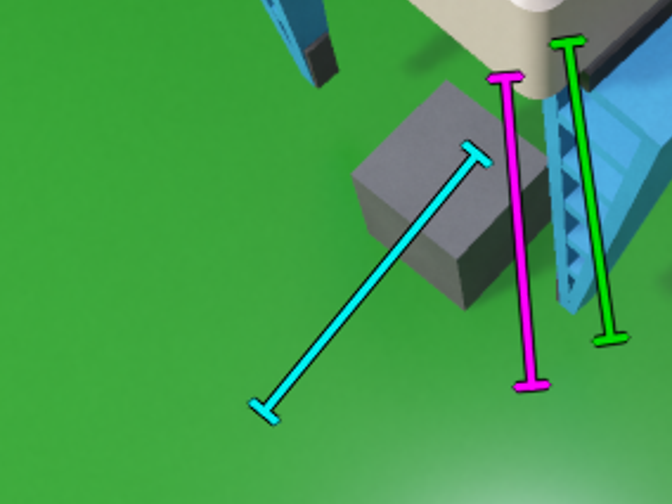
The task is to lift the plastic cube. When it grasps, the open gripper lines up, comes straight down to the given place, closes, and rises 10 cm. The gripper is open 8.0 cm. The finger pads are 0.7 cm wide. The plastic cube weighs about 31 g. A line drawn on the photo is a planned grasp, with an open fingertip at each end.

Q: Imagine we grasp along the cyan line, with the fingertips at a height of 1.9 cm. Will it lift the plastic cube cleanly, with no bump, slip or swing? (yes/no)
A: no
